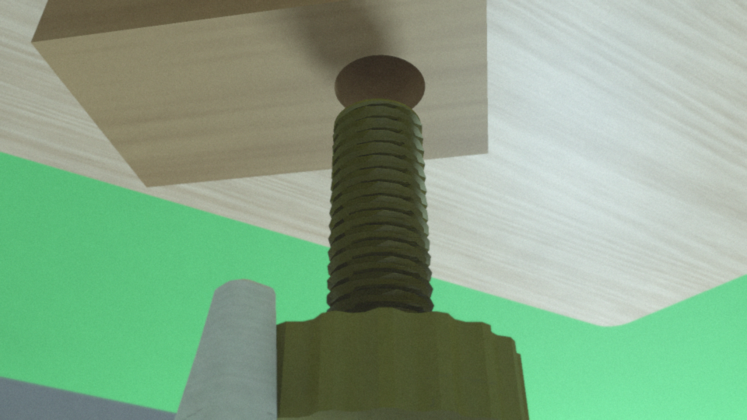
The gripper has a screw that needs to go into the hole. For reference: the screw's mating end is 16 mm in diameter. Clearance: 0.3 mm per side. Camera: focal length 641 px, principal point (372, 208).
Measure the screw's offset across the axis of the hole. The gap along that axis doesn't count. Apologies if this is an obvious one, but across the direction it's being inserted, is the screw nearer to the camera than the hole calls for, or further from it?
further
